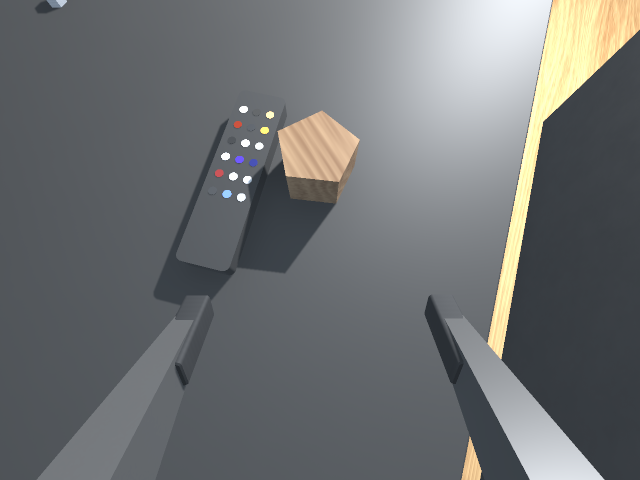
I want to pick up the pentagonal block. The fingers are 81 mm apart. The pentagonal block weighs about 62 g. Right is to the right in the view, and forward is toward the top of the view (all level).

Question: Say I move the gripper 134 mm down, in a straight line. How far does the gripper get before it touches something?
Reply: About 121 mm
